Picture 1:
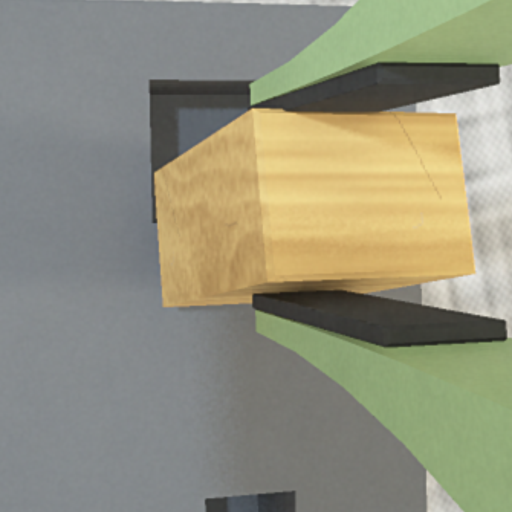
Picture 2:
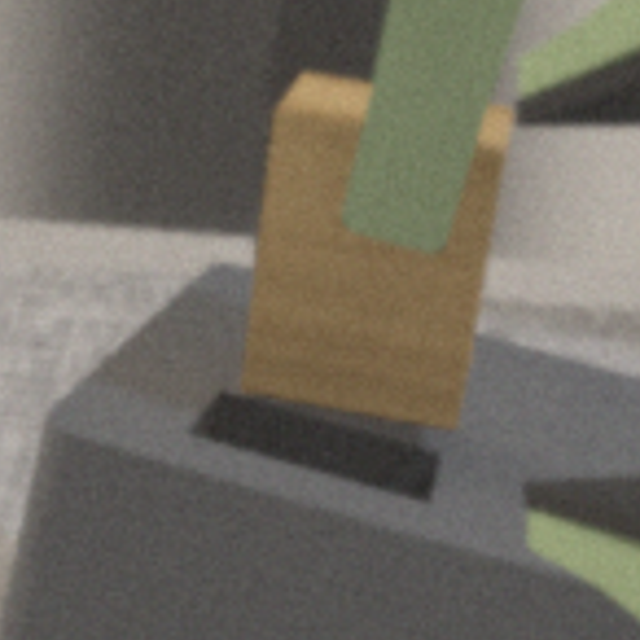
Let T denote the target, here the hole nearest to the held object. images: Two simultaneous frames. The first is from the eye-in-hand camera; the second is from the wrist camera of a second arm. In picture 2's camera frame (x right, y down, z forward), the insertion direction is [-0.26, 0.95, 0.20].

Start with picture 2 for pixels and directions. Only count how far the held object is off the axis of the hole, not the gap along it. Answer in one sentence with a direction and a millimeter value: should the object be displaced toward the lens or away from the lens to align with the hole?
It should be displaced 15 mm toward the lens.

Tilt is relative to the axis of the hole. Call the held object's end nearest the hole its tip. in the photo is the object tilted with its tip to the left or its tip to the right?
right

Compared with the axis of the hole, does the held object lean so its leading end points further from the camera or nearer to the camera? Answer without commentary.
further

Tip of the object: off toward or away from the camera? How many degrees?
Away, 9°
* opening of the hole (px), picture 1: (242, 150)
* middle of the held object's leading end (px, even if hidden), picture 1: (242, 238)
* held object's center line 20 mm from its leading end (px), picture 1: (295, 218)
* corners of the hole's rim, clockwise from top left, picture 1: (149, 79), (329, 81), (332, 218), (152, 223)
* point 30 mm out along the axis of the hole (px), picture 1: (306, 137)
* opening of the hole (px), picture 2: (319, 444)
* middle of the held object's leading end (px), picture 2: (357, 384)
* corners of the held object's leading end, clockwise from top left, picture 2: (271, 340), (462, 374), (451, 431), (245, 393)
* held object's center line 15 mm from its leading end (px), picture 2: (372, 286)
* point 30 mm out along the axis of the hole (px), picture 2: (377, 233)
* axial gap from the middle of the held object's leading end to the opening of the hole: 6 mm
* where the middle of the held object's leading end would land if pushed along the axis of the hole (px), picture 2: (347, 421)
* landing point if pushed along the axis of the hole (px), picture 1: (232, 237)

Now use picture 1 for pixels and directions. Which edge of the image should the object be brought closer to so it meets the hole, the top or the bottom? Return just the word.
top

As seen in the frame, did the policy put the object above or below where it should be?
Below
